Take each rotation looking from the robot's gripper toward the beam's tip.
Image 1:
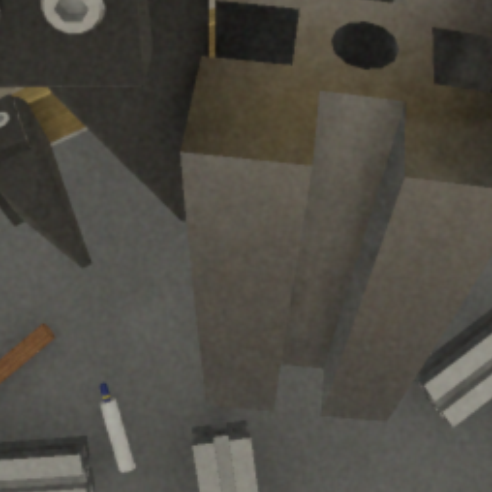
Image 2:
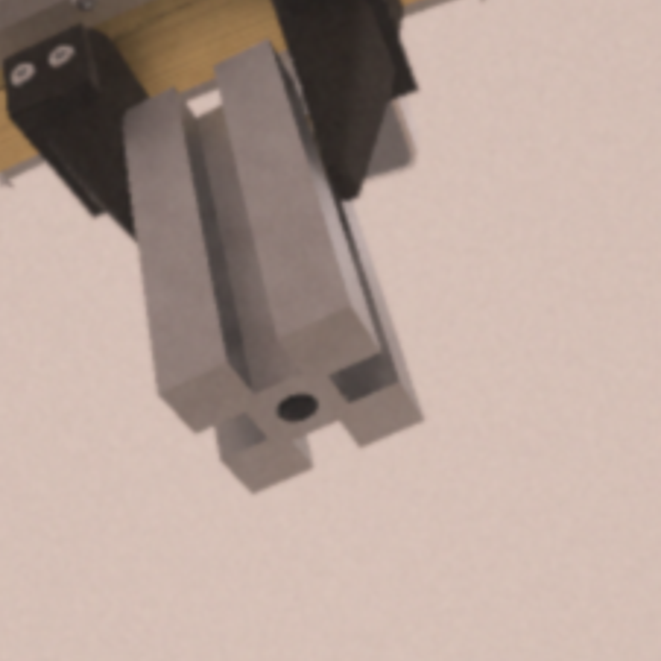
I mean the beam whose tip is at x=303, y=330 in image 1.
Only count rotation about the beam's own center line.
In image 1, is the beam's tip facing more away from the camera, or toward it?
Away
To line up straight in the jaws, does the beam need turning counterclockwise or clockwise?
Counterclockwise
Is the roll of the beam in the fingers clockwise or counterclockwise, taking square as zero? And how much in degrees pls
Clockwise, 4.6 degrees
